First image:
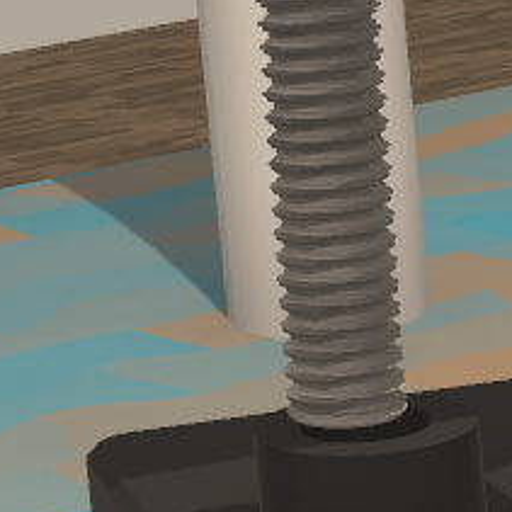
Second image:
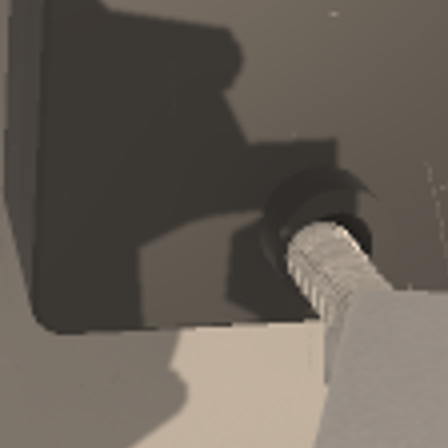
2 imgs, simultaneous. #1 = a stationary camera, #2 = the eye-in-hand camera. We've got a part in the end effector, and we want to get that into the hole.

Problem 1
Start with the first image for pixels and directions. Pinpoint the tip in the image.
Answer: (347, 413)
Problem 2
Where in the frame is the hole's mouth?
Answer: (364, 423)
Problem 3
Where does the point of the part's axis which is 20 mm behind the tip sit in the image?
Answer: (330, 172)
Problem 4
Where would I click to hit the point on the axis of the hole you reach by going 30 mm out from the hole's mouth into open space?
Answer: (332, 57)
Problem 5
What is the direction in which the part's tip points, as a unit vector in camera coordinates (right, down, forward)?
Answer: [0.10, 0.99, 0.14]
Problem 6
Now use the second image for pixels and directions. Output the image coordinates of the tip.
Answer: (318, 253)
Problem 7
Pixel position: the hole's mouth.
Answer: (337, 248)
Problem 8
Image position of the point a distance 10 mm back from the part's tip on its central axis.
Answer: (340, 280)
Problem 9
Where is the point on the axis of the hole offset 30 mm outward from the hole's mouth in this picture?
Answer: (408, 342)
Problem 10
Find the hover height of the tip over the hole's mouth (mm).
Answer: 0.2
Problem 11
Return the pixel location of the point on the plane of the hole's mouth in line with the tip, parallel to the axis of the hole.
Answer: (318, 252)
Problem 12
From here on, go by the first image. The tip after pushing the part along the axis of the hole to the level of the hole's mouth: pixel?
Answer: (347, 415)
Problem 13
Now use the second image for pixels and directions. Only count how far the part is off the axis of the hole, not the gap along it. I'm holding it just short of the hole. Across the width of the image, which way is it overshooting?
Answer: To the left.
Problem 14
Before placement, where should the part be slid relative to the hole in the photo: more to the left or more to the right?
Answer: It should be slid more to the right.
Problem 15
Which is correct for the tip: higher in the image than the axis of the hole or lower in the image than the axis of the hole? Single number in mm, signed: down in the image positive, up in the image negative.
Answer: 0.2
